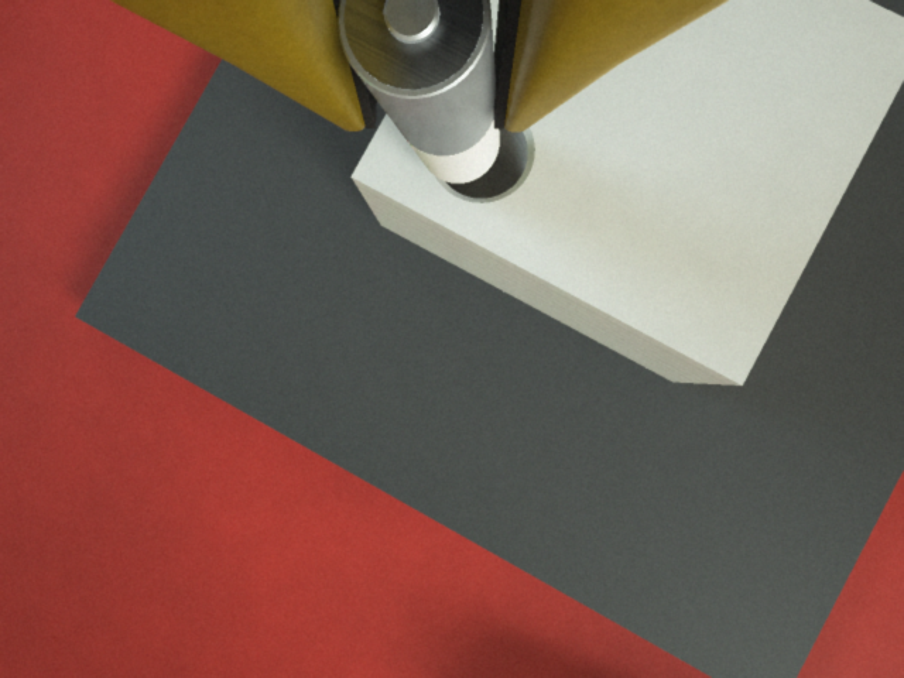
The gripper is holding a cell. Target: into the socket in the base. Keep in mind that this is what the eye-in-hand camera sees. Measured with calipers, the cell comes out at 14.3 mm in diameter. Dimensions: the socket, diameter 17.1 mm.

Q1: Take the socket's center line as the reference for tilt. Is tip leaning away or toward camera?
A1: away

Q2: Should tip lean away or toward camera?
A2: toward

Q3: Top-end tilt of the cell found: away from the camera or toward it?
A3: The top end is tilted 9° toward the camera.

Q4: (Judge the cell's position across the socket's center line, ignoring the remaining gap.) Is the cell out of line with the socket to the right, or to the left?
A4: left

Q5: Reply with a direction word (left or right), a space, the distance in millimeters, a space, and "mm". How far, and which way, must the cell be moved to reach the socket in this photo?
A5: right 4.1 mm

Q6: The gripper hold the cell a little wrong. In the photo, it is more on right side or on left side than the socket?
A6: Left side

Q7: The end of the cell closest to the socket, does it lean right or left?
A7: It leans right.
